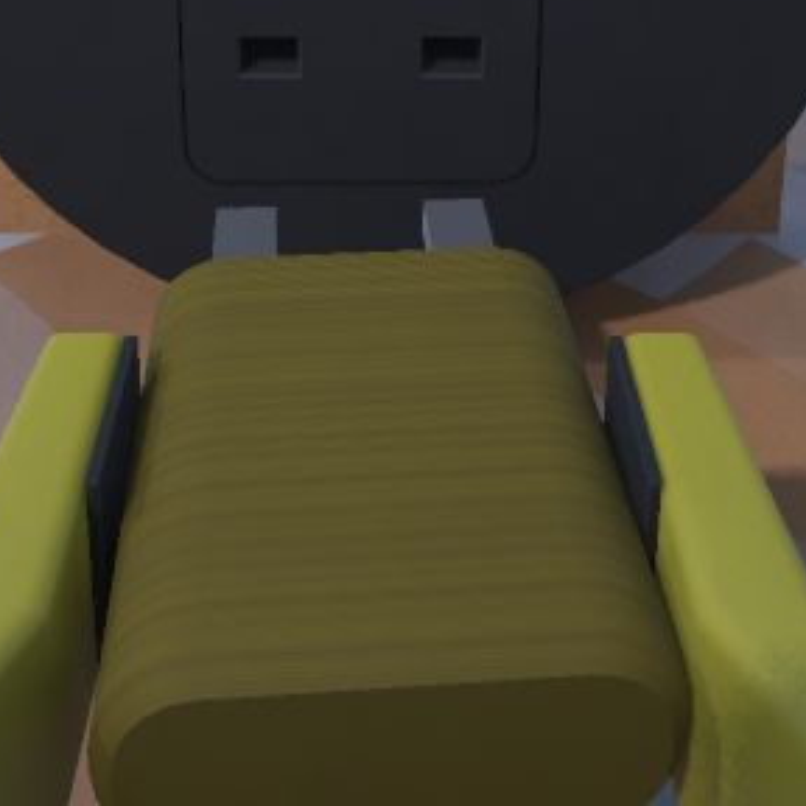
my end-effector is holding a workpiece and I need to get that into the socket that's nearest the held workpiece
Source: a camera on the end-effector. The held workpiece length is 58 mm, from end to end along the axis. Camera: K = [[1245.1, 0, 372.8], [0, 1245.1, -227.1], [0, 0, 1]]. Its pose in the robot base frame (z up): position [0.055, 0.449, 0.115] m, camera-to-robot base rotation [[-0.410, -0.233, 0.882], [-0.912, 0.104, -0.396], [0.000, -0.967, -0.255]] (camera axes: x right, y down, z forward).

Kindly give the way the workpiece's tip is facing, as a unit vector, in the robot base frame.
[0.94, -0.35, -0.01]
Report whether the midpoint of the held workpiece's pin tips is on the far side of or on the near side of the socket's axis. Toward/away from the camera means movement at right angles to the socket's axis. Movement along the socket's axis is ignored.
Far side
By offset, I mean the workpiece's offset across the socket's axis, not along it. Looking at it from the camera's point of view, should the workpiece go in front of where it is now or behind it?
front
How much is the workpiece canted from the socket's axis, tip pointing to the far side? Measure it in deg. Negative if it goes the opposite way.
+0.9
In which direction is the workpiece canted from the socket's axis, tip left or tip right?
Left
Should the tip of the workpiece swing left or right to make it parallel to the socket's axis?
Right
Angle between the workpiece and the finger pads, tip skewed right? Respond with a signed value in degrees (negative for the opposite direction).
-3.9
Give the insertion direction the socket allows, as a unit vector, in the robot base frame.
[0.91, -0.41, 0.00]
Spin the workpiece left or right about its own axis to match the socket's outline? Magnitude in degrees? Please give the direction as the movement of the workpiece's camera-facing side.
0.0°
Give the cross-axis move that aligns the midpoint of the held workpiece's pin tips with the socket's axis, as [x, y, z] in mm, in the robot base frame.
[-0.4, -0.9, 9.0]
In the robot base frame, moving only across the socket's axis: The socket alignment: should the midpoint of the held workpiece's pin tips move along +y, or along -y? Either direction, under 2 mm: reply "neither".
neither
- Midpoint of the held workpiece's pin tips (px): (350, 217)
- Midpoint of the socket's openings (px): (360, 57)
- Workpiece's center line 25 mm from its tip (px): (364, 384)
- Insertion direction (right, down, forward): [0.00, -0.26, 0.97]
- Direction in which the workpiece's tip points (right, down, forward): [-0.07, -0.24, 0.97]
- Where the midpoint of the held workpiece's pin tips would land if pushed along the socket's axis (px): (352, 125)
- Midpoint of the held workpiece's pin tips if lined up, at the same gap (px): (358, 142)
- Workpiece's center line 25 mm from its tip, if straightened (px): (344, 388)
